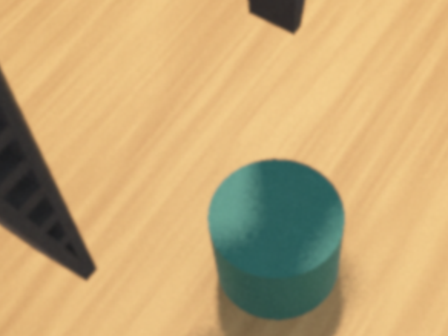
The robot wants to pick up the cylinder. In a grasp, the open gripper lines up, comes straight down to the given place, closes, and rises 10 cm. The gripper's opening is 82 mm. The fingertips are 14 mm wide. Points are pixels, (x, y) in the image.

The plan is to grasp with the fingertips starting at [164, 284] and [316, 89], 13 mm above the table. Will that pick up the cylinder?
No.
